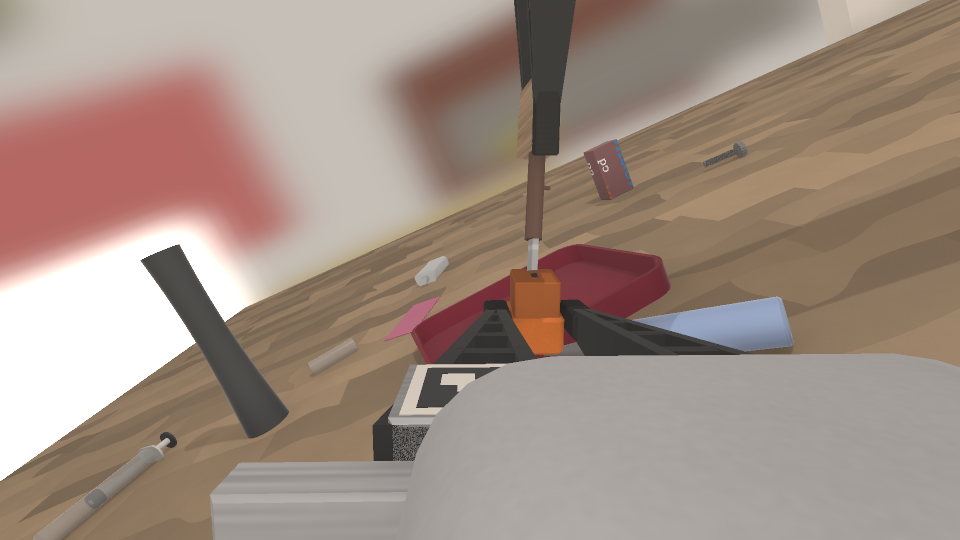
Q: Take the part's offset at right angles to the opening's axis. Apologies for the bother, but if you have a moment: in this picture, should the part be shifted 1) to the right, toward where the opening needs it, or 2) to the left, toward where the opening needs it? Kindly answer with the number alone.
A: 1
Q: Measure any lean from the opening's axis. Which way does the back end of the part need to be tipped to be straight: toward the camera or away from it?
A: The back end needs to be tipped toward the camera.
